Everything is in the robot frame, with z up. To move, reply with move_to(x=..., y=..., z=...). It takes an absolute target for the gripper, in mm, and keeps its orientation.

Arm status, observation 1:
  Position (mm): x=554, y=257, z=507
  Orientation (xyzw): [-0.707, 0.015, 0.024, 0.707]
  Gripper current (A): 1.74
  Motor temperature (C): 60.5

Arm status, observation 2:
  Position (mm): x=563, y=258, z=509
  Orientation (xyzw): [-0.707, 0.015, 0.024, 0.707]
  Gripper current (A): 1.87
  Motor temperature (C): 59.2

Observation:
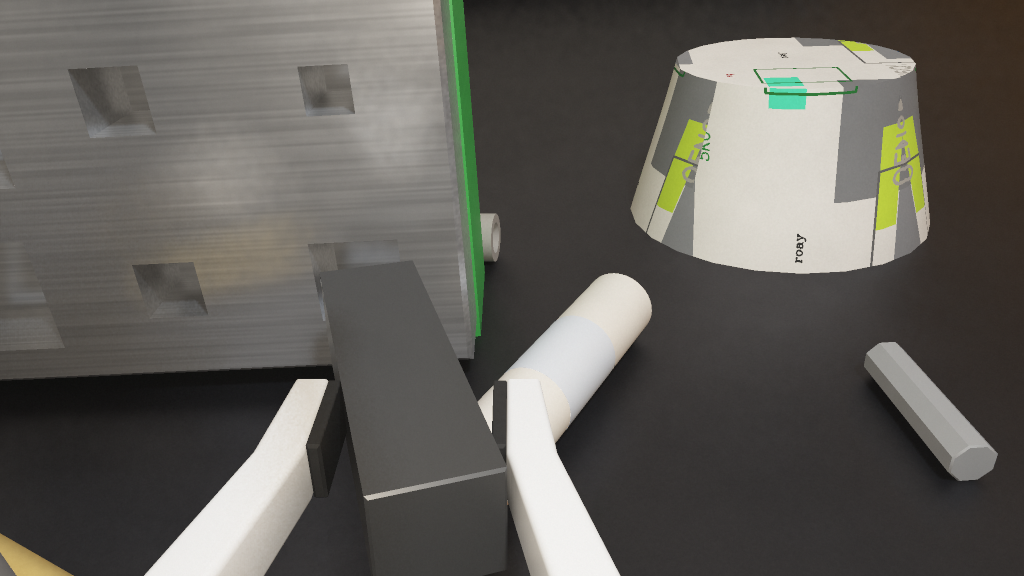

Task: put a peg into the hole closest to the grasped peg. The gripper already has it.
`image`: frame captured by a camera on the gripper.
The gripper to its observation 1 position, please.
move_to(x=554, y=257, z=507)
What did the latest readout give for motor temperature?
59.2 C
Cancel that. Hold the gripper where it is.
move_to(x=563, y=258, z=509)
